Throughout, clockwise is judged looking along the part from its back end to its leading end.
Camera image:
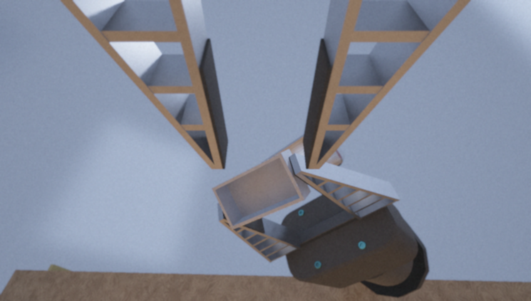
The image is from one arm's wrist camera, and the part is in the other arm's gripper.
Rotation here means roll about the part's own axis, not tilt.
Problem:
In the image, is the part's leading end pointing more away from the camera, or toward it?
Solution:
toward

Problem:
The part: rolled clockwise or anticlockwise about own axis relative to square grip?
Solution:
anticlockwise
